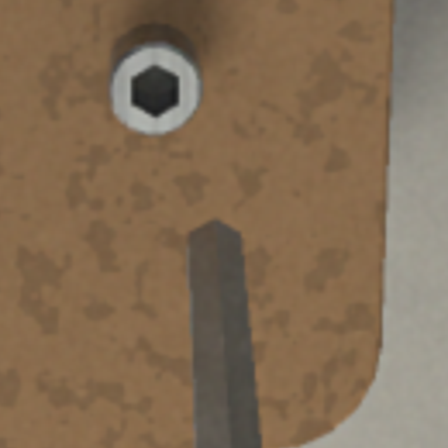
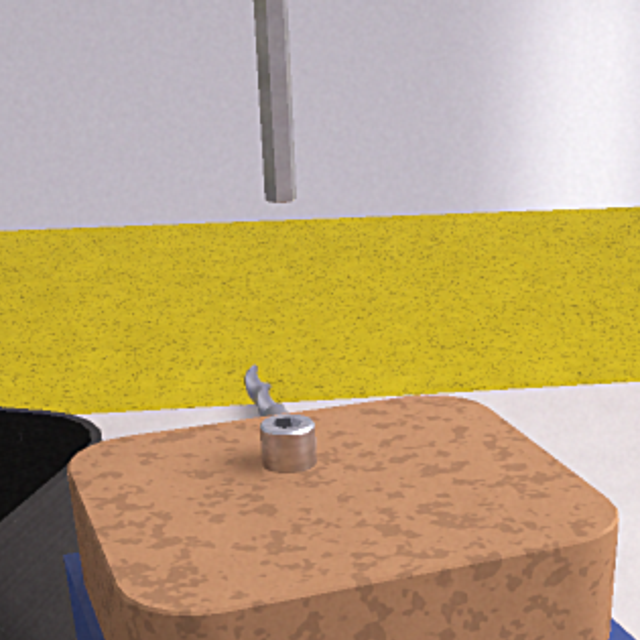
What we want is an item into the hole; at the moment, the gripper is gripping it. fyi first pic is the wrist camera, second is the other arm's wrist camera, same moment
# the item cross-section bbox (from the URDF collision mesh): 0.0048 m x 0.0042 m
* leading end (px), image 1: (214, 245)
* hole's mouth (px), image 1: (155, 91)
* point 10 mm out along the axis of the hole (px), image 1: (157, 126)
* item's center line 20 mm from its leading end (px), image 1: (221, 349)
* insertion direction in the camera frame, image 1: [0.00, -0.50, 0.87]
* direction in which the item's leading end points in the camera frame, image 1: [0.01, -0.50, 0.87]
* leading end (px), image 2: (280, 200)
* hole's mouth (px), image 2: (287, 422)
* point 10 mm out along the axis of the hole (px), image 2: (283, 361)
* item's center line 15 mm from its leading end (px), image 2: (275, 91)
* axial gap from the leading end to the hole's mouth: 33.0 mm
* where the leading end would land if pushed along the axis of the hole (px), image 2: (293, 412)
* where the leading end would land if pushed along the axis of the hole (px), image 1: (200, 113)
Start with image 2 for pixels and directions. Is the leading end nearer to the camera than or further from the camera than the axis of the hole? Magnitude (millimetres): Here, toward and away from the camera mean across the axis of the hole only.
further, 4.6 mm
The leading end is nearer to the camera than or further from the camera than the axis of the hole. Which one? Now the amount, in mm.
further, 4.6 mm
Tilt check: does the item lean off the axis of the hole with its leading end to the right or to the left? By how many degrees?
0°
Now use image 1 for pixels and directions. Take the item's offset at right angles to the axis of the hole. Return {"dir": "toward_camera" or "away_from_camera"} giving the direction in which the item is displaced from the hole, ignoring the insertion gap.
{"dir": "away_from_camera"}
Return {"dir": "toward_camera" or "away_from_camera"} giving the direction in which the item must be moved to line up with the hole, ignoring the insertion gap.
{"dir": "toward_camera"}
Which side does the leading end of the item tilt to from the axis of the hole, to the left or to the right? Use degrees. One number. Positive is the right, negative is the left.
1
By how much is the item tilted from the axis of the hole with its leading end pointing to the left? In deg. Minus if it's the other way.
-1
